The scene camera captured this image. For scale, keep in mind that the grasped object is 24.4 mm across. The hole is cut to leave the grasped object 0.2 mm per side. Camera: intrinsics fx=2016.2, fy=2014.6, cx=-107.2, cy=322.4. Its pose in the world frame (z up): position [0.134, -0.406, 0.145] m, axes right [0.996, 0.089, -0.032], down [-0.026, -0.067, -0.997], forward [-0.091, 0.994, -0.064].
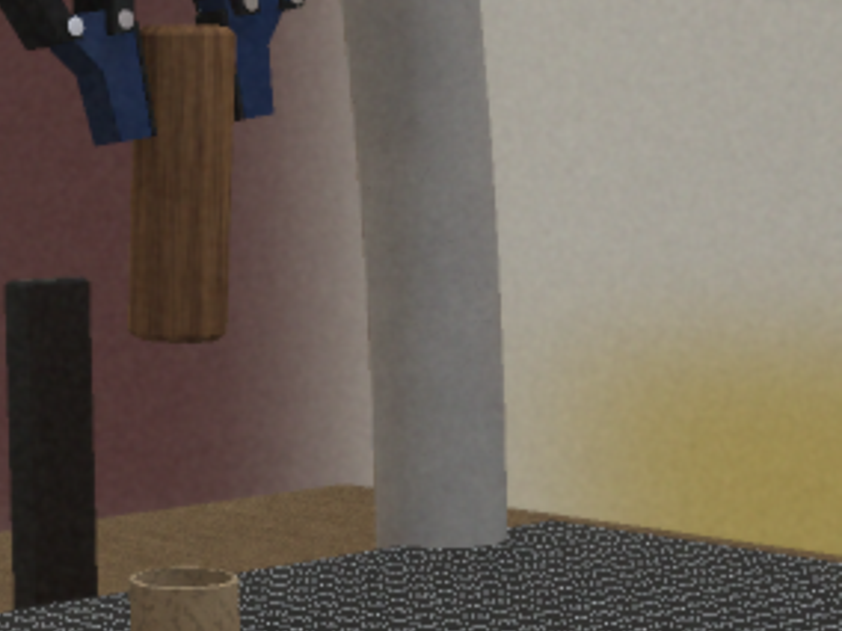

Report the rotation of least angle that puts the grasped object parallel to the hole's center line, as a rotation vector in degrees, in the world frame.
[-3, -3, 0]
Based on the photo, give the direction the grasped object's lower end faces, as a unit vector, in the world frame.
[-0.05, 0.05, -1.00]
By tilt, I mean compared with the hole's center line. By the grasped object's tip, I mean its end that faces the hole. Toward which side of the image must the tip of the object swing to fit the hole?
Right
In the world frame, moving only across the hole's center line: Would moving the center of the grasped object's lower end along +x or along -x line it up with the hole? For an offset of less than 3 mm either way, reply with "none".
none
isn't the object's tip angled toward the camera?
no
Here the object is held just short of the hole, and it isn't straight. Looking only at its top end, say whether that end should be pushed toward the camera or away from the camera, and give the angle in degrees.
Away from the camera, 3°
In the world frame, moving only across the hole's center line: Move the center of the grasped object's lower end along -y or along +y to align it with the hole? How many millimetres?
Can't tell exactly from this view: somewhere between 8.0 mm -y and 8.0 mm +y. I'd look again from closer, or from another side.
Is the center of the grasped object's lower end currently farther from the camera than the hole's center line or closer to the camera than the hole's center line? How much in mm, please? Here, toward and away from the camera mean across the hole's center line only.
Hard to tell from this view: probably between 10.0 mm closer and 7.0 mm farther. I'd look again from closer, or from another side.
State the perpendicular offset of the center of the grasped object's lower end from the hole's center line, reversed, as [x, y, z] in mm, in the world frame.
[0.4, 3.6, 0.0]
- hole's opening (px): [183, 577]
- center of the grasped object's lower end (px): [177, 337]
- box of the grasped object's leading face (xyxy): [135, 332, 218, 343]
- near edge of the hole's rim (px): [183, 587]
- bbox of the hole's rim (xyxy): [133, 568, 233, 587]
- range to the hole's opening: 51.6 cm
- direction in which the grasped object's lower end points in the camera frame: [-0.01, 0.99, 0.12]
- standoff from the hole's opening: 60.8 mm
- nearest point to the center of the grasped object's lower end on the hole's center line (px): [177, 336]
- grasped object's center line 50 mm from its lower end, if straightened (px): [172, 135]
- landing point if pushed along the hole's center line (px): [182, 580]
